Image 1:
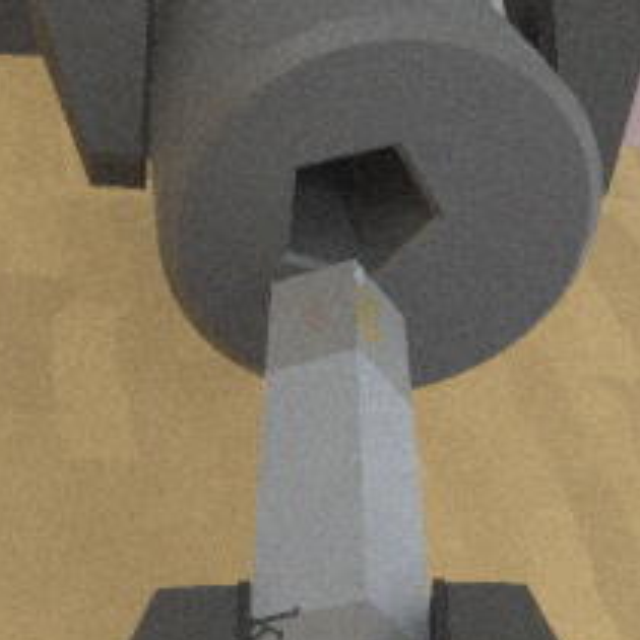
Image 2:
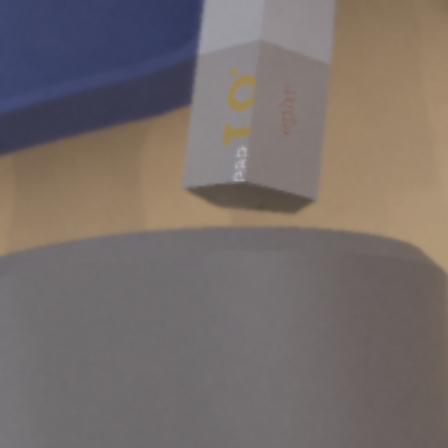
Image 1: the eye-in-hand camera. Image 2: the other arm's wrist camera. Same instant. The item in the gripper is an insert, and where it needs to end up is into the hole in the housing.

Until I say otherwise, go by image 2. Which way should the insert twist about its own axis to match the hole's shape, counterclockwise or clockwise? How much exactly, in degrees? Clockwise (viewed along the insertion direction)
Clockwise, 8°
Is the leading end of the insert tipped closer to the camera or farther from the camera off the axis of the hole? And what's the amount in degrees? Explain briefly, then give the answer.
Leading end at (250, 198)
10 mm back along its center line: (261, 103)
If it were straight, that would be at (244, 102)
The difference has a component of 0.5 px farther from the camera
At about 3.22 px/mm, that's 0.5 / 3.22 = 0.2 mm
Its rear end leans asin(0.2 / 10) = 1° that way, so its leading end points closer to the camera
=> Closer, 1°
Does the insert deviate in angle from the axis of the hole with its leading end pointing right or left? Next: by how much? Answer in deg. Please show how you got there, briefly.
Leading end at (250, 198)
10 mm back along its center line: (261, 103)
If it were straight, that would be at (244, 102)
The difference has a component of 17.0 px right
At about 10.24 px/mm, that's 17.0 / 10.24 = 1.7 mm
Its rear end leans asin(1.7 / 10) = 10° that way, so its leading end points left
=> Left, 10°
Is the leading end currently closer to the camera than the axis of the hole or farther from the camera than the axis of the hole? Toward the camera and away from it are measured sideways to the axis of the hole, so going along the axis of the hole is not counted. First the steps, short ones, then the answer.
Image 2: leading end at (250, 198), hole at (228, 264)
Image 1: leading end at (332, 316), hole at (358, 216)
Let g be the gap along the axis, d the offset away from image 2's camera, and s the offset to the right in image 2
s ≈ 2.4 mm
In image 2 it looks 6.4 mm out along the axis: 0.99 g - 0.13 d = 6.4
In image 1 it looks 8.1 mm out along the axis: 0.52 g + 0.73 d - 0.44 s = 8.1
Solving: g = 7.4 mm, d = 7.3 mm
=> Farther
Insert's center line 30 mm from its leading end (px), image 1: (334, 542)
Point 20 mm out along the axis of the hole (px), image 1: (404, 333)
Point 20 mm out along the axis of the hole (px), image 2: (214, 53)
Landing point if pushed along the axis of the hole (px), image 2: (255, 272)
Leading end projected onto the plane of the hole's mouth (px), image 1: (319, 275)
